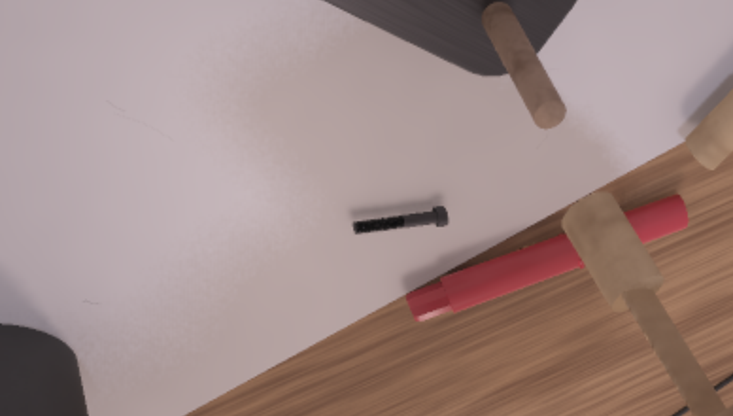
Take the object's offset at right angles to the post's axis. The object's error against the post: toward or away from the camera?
Away
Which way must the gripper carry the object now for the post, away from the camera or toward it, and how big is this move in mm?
Toward the camera, 9.3 mm.
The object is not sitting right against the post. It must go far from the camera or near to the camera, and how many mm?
Near to the camera, by 9.3 mm.
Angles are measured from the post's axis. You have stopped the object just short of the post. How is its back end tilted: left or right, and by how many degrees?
Right, 3°
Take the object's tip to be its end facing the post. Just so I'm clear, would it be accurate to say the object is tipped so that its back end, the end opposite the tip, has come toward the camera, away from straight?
No
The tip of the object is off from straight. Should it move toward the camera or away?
away
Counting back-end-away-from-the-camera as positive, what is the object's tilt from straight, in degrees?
10 degrees
